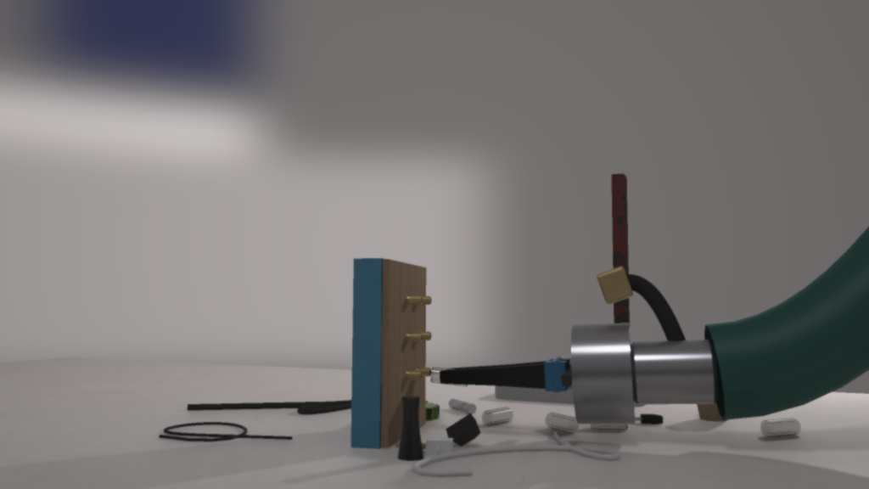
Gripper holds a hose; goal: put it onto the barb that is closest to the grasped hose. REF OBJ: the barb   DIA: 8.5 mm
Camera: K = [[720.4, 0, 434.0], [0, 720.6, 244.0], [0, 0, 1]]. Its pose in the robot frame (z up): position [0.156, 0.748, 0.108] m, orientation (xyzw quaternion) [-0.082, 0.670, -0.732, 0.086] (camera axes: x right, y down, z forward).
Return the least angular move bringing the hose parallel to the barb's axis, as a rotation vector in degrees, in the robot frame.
[0, 6, -5]
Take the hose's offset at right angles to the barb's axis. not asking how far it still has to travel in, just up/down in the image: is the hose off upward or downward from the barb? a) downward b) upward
a
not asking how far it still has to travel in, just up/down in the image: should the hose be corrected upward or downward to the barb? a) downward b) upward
b
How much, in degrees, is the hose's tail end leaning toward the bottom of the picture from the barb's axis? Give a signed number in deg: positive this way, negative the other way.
+5.3
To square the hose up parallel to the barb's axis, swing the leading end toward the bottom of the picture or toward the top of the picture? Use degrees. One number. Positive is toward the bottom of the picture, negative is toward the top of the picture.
+5.3
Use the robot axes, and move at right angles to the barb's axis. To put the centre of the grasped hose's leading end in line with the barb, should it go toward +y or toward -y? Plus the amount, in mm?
Can't tell exactly from this view: somewhere between 10.0 mm -y and 5.0 mm +y. I'd look again from closer, or from another side.
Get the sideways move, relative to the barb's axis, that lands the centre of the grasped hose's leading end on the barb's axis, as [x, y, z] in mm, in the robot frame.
[0.0, -1.1, 2.0]
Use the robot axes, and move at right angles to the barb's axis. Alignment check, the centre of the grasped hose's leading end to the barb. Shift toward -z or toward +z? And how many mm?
+z, 2.0 mm
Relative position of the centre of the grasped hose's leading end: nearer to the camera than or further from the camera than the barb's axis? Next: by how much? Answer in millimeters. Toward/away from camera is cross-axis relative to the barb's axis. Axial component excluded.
Can't tell exactly from this view: somewhere between 5.0 mm nearer and 11.0 mm further. A closer look or another angle would help.
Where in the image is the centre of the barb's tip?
x=430, y=372
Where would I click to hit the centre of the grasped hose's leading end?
x=431, y=374
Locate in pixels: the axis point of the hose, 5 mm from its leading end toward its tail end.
x=437, y=375
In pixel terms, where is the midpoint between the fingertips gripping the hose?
x=443, y=375
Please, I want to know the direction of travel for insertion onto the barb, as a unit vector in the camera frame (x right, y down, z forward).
[-0.97, 0.02, 0.24]
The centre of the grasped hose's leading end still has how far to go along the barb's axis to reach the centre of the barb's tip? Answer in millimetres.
1.7 mm
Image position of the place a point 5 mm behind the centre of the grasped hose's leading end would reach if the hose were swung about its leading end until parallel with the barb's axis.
x=437, y=374
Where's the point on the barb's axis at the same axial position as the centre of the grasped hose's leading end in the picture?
x=432, y=372
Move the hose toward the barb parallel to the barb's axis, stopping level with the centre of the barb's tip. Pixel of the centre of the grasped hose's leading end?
x=430, y=374
